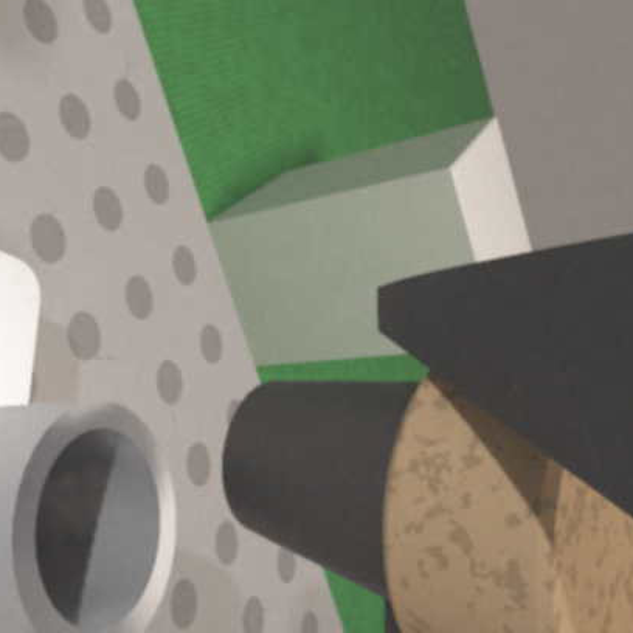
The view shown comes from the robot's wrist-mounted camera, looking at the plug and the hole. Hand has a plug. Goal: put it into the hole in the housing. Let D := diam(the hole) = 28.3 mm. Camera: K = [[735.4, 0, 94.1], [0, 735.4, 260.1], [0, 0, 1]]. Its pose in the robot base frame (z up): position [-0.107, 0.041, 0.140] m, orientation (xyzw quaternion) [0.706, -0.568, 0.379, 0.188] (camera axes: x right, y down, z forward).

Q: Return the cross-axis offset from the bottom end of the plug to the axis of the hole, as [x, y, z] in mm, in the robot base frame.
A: [-11.6, 14.2, 0.0]
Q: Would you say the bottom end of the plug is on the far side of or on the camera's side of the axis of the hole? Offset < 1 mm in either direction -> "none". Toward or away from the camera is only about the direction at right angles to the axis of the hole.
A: Far side
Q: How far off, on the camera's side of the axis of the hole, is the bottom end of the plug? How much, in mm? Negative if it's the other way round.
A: -14.6
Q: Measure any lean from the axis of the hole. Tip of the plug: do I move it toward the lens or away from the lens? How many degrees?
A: Toward the lens, 7°
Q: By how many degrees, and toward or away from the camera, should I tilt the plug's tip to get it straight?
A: 7 degrees, toward the camera.
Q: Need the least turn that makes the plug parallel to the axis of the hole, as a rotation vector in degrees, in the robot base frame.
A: [6, 11, 0]
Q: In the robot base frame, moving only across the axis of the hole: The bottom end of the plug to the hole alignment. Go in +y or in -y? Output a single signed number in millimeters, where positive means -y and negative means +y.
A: -14.2
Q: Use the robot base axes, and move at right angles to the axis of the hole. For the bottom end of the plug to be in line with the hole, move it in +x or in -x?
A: -x
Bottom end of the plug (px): (270, 455)
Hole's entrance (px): (103, 525)
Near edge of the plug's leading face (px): (223, 448)
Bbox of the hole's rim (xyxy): [34, 428, 160, 630]
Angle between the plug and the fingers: 41 degrees
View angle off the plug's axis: 55 degrees
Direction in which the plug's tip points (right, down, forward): [-0.65, 0.00, 0.76]
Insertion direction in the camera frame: [-0.75, 0.16, 0.64]
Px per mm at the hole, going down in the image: 7.2
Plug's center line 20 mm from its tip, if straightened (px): (406, 456)
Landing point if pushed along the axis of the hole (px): (163, 454)
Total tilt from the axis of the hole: 13 degrees
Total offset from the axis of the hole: 18.3 mm
